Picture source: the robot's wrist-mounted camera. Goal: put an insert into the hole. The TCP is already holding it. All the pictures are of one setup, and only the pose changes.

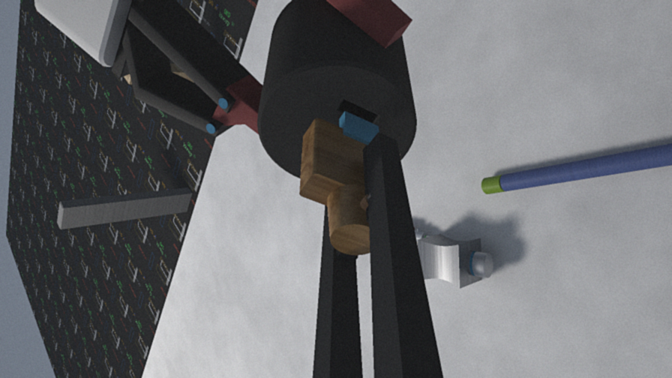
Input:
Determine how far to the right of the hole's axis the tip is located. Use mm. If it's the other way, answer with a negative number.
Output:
0.0
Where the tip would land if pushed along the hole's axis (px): (351,122)
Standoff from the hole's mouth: 4.9 mm

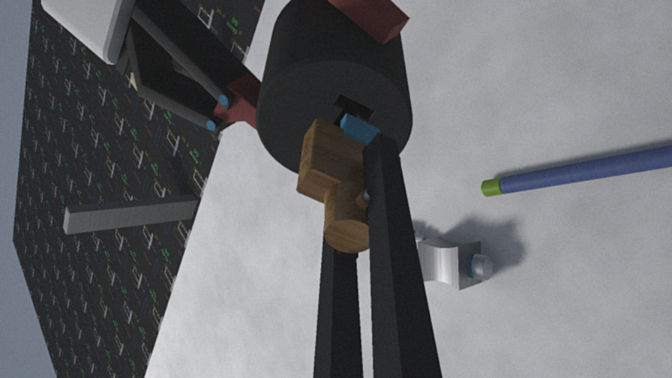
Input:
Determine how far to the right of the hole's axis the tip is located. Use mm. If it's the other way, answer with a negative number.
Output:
1.7
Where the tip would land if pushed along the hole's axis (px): (353,119)
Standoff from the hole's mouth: 7.7 mm

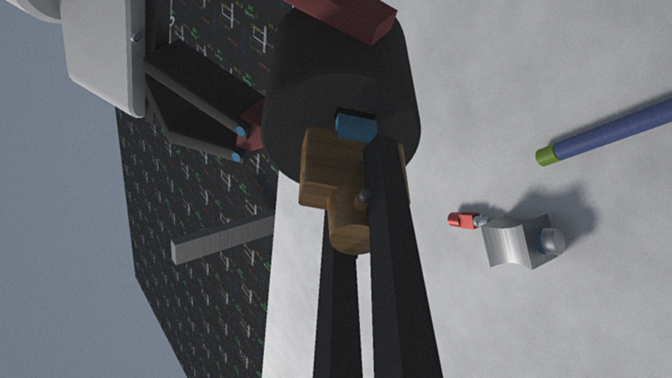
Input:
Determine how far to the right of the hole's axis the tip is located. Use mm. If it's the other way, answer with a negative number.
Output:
0.0
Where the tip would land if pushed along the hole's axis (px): (351,126)
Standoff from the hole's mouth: 2.3 mm

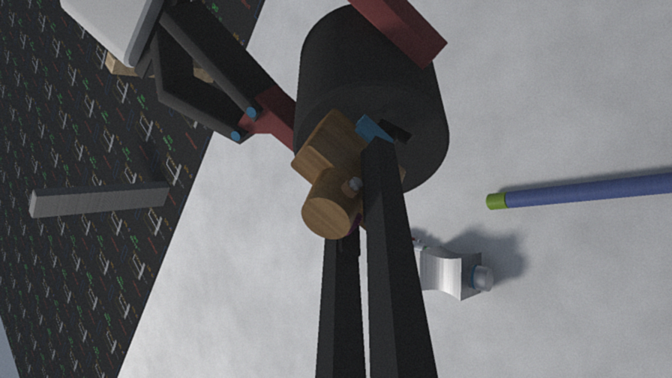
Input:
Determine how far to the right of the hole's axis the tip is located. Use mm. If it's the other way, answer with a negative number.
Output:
-6.4
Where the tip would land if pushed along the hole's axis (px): (367,131)
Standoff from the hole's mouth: 3.4 mm

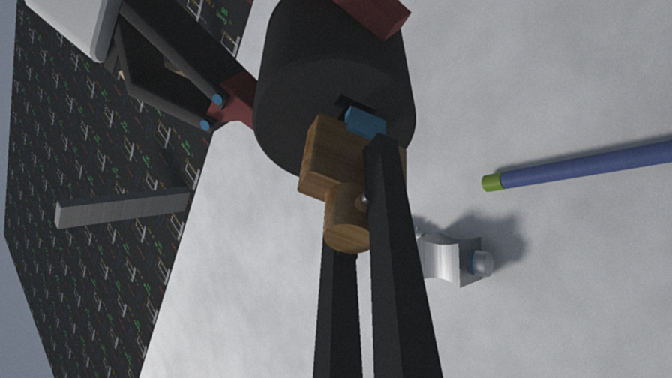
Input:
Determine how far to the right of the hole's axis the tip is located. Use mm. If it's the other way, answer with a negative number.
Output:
3.3
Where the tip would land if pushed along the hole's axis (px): (359,121)
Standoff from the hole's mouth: 1.8 mm

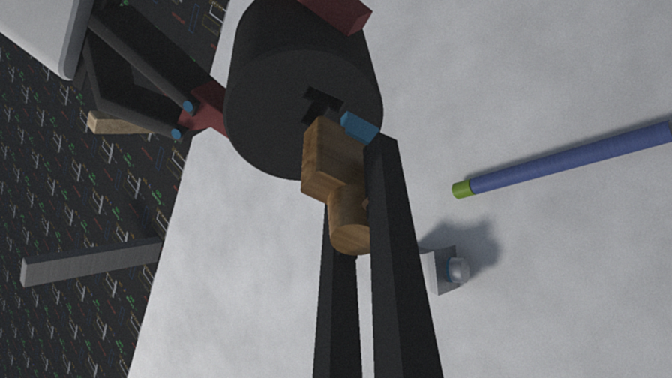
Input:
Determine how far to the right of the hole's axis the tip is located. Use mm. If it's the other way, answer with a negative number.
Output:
10.2
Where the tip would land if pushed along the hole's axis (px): (349,118)
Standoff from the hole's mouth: 7.8 mm

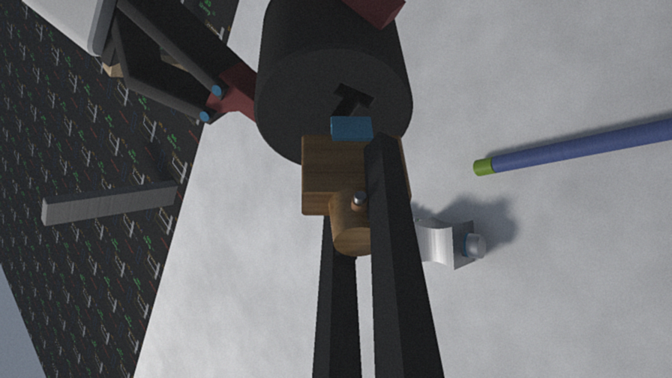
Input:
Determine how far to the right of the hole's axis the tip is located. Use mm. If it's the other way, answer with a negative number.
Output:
-0.3
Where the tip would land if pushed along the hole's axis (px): (348,113)
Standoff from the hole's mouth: 9.2 mm

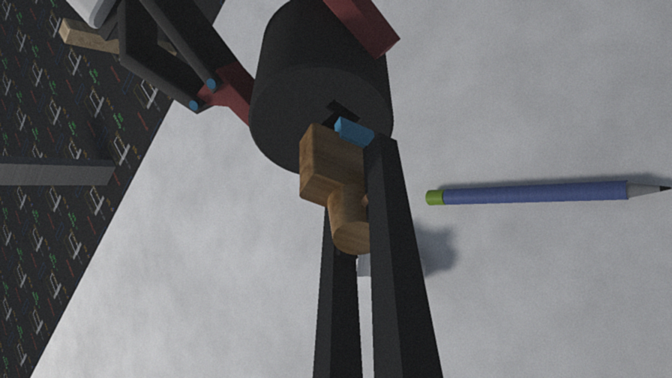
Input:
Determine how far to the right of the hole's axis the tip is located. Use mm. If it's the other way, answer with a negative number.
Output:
3.8
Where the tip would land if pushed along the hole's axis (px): (346,102)
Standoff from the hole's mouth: 19.7 mm
